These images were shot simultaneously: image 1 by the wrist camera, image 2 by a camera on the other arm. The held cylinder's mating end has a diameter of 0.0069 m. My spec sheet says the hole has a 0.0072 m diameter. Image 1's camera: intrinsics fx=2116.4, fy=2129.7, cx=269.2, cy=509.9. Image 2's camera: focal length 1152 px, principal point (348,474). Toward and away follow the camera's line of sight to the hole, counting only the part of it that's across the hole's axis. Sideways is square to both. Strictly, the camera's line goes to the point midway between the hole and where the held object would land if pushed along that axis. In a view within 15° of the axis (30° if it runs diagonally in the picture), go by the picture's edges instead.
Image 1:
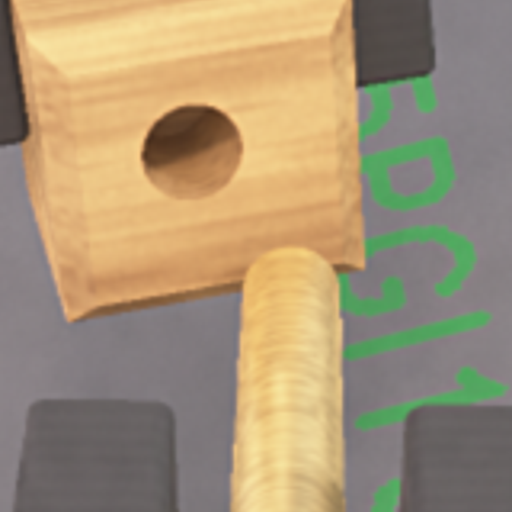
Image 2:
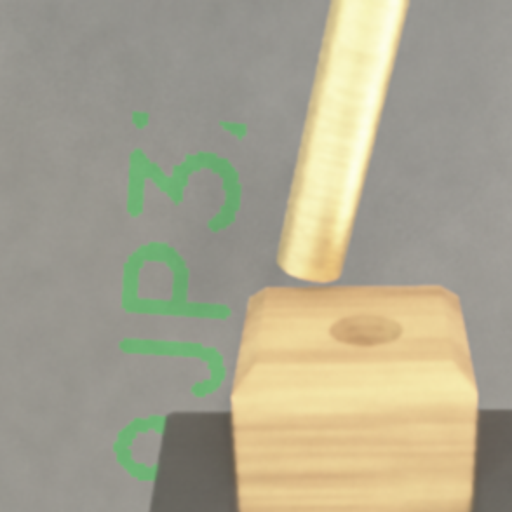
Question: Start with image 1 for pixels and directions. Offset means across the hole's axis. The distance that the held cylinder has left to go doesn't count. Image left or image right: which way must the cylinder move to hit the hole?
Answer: Image left

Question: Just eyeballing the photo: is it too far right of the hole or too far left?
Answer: It's too far right.

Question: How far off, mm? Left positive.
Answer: -2.1 mm

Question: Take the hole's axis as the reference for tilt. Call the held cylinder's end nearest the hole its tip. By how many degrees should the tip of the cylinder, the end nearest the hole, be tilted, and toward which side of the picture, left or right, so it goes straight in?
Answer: 12° to the left

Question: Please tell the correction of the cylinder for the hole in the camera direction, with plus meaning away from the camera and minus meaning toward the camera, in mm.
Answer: -12.1 mm

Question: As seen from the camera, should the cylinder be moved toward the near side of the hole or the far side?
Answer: near

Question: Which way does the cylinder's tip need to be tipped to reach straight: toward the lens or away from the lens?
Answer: Toward the lens, by 7°.

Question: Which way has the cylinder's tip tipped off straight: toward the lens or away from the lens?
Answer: Away from the lens, by 7°.
